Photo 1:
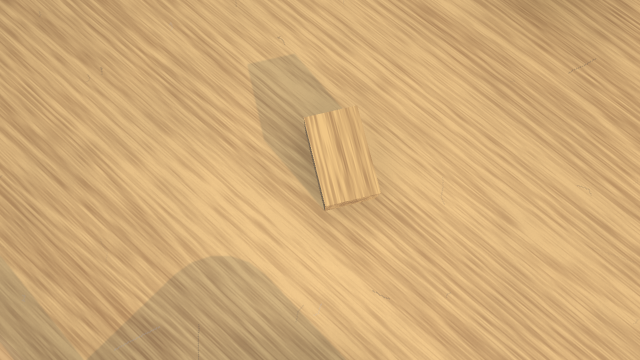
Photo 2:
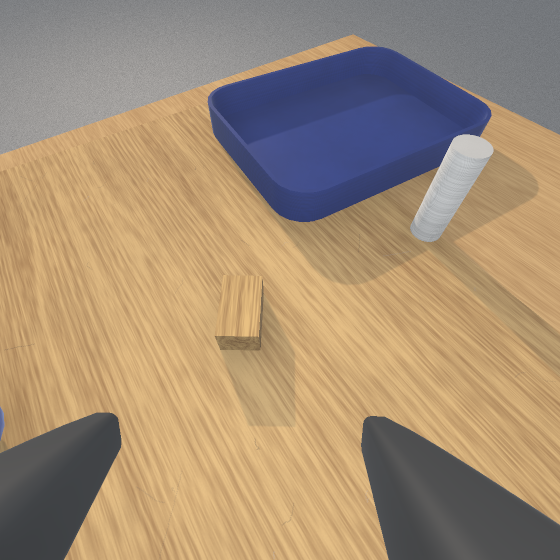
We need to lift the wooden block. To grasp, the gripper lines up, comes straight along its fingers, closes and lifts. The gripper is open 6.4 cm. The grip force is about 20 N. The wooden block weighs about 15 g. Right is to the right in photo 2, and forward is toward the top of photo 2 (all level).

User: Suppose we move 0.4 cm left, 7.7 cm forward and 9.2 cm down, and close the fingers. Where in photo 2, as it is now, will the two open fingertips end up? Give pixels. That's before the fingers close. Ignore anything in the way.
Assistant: (205, 321) and (306, 322)

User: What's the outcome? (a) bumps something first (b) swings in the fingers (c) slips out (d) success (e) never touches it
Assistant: d
